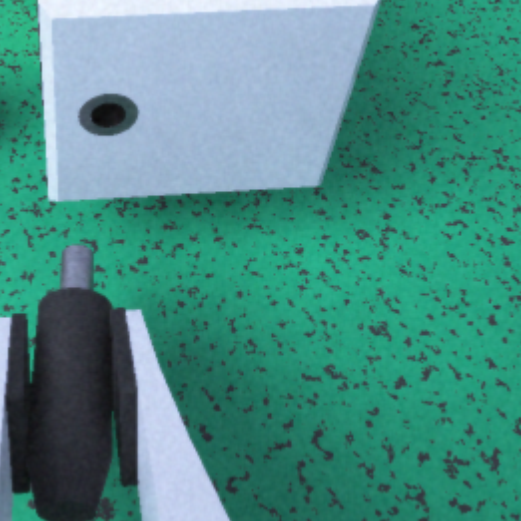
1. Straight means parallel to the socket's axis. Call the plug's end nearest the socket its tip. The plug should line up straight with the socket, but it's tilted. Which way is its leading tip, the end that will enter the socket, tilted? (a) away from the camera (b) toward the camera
a
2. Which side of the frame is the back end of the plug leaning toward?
Left
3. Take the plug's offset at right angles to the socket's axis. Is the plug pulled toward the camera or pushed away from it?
pushed
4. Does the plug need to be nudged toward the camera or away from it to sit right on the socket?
Toward it
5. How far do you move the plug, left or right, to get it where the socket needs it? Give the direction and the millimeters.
7 mm right
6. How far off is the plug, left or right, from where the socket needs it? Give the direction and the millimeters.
7 mm left
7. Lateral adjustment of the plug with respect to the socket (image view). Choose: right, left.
Right
